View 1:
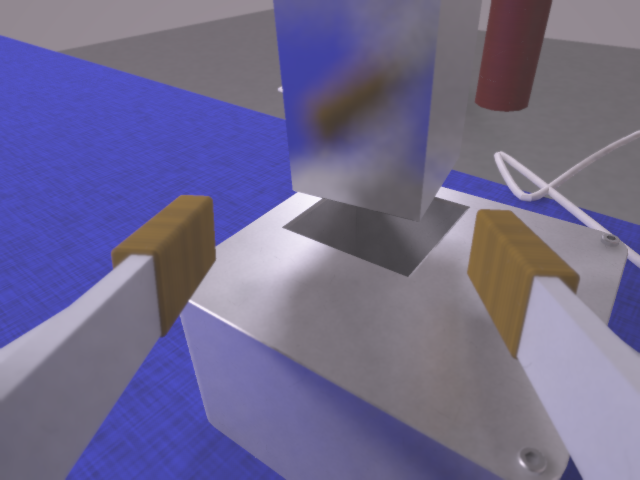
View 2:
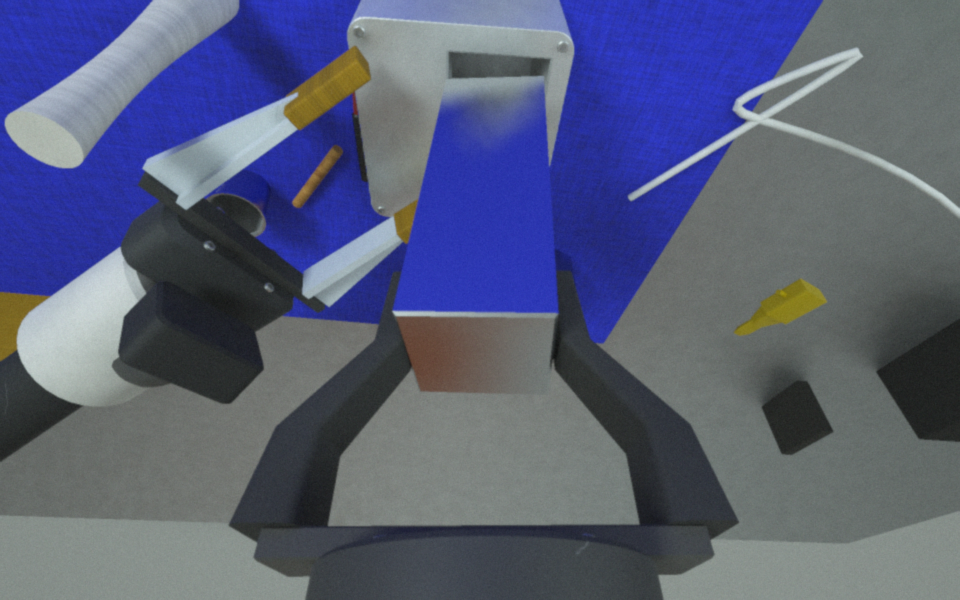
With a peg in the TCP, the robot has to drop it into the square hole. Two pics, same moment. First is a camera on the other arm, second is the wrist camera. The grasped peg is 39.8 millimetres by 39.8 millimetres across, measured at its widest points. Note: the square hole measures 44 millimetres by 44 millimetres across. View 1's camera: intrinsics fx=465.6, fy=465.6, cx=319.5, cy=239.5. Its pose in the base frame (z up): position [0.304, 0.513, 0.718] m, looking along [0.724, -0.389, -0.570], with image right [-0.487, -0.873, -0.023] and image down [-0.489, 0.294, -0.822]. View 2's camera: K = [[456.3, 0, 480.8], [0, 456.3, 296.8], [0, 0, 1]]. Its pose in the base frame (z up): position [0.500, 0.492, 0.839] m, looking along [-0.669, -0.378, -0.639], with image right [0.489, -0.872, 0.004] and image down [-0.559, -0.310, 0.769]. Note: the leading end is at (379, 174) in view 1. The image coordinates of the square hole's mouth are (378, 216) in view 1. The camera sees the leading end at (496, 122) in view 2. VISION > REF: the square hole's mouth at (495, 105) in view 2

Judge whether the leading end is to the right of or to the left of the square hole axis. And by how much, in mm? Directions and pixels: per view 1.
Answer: 0.5 mm left
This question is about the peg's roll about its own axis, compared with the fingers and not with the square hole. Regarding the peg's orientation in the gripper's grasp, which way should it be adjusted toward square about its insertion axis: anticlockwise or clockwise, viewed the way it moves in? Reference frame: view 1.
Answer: Clockwise
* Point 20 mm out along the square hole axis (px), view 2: (496, 128)
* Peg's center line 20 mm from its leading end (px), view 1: (380, 114)
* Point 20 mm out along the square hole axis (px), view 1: (381, 162)
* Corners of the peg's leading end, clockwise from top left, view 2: (448, 79), (541, 77), (537, 159), (457, 160)
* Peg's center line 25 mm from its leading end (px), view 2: (493, 154)
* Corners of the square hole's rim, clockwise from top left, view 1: (285, 227), (357, 175), (466, 207), (408, 274)
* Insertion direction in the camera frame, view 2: [0.00, -0.77, 0.64]
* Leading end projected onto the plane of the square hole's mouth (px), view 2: (495, 104)
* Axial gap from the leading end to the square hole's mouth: 15.4 mm
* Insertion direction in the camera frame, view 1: [0.02, 0.82, 0.57]
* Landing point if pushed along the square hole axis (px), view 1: (376, 216)
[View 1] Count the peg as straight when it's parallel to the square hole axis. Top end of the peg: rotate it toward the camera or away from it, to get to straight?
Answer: Away
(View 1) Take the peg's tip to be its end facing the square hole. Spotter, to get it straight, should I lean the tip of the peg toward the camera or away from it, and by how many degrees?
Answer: Toward the camera, 3°
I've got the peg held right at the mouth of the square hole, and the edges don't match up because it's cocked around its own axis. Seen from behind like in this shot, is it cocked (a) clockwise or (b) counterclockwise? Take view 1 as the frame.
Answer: b
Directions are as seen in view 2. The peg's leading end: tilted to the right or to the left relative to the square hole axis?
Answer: Right
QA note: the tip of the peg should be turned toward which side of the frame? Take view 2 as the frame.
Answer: Left
